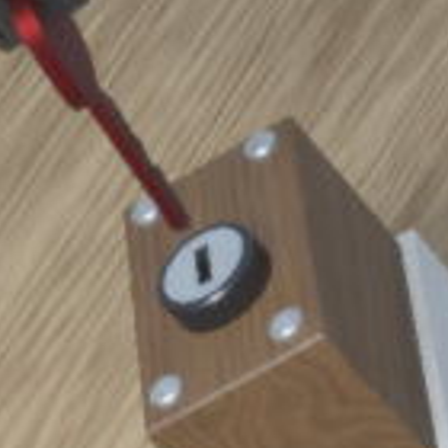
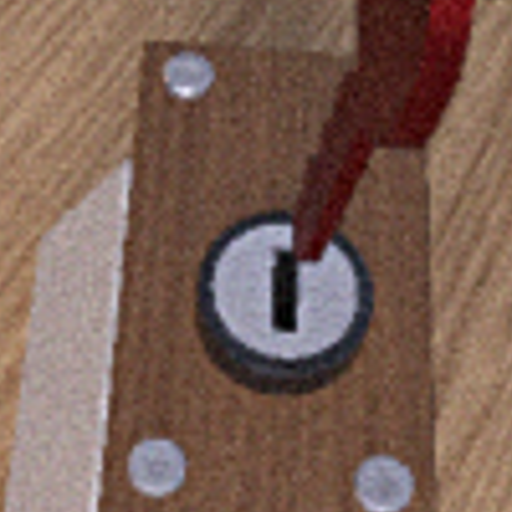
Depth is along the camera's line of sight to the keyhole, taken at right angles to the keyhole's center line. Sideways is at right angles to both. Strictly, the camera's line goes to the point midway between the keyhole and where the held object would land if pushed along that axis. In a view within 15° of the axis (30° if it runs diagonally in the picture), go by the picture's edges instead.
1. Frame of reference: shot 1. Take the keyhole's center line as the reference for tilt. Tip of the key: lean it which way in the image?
Right

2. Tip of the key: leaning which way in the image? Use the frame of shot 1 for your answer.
Left

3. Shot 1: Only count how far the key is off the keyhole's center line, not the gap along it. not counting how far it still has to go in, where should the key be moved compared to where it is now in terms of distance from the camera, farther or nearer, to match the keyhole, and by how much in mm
nearer, 2 mm

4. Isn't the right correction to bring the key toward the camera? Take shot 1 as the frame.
Yes

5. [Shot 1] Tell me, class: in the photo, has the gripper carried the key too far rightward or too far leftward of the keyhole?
It has carried it too far rightward.

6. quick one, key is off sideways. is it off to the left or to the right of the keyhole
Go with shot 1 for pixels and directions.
to the right

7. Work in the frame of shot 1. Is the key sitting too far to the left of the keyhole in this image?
No
